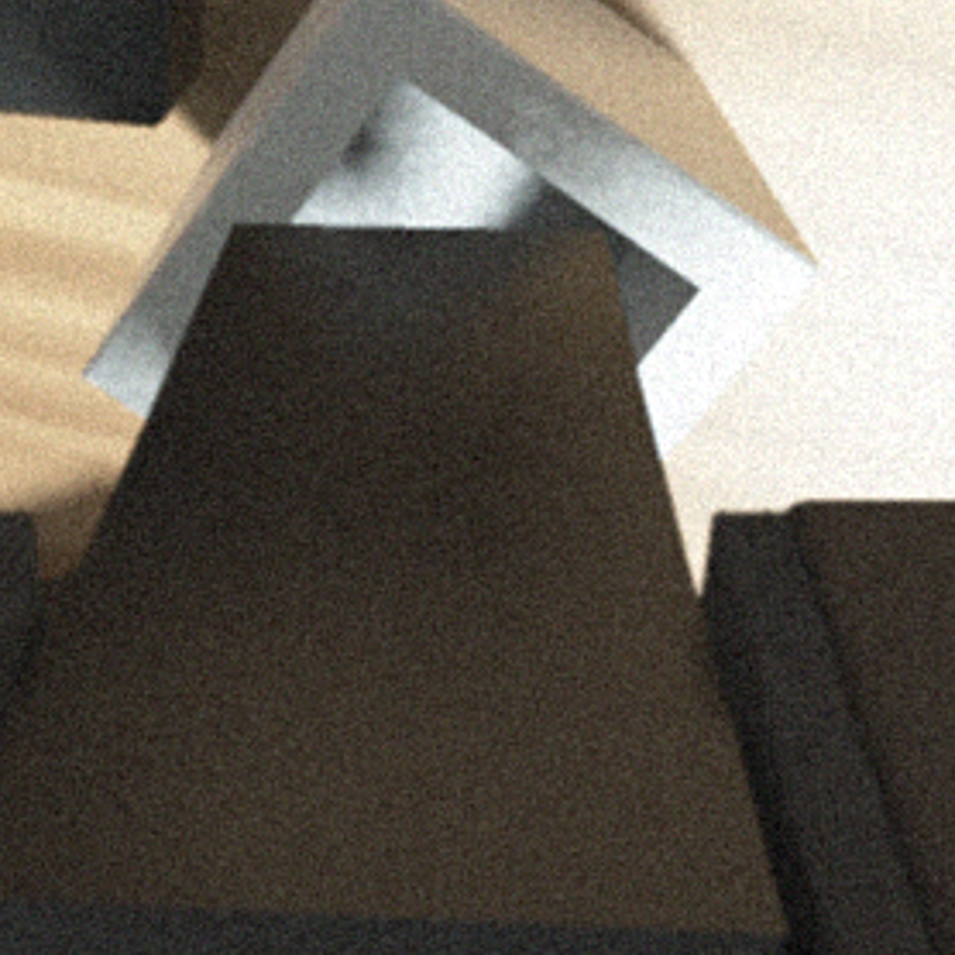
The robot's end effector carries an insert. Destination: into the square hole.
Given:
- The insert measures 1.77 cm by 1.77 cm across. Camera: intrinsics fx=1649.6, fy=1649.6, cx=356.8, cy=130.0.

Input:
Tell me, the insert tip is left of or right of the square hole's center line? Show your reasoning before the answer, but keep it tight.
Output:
Tip at (415, 390), square hole at (442, 326)
Gap along the axis ≈ 8.8 mm
Pushed straight in, it lands at (420, 326)
Its miss has a component of 21.9 px left
Scale that way ≈ 18.18 px/mm
Offset = 21.9 / 18.18 = 1.2 mm
Answer: Left
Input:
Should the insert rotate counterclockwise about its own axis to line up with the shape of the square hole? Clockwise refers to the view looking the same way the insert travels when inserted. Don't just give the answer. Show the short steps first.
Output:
Across its tip, its midline runs from (256, 386) to (576, 394)
Matched to the square hole, that would run from (283, 300) to (545, 478)
So it's rolled about 35° counterclockwise
Answer: No
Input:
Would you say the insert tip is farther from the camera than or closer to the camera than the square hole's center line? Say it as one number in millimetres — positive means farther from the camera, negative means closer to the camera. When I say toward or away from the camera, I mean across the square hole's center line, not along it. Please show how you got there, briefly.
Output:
Tip at (415, 390), square hole at (442, 326)
Gap along the axis ≈ 8.8 mm
Pushed straight in, it lands at (420, 326)
Its miss has a component of 1.7 px farther from the camera
Scale that way ≈ 17.05 px/mm
Offset = 1.7 / 17.05 = 0.1 mm
Answer: 0.1
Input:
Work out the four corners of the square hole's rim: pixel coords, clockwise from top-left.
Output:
(398, 75), (703, 288), (483, 559), (189, 362)
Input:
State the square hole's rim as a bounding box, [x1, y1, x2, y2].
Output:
[189, 75, 703, 559]
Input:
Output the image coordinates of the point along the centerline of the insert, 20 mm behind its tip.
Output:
(400, 599)
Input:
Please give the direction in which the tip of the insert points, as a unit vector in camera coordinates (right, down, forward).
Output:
[0.06, -0.25, 0.97]
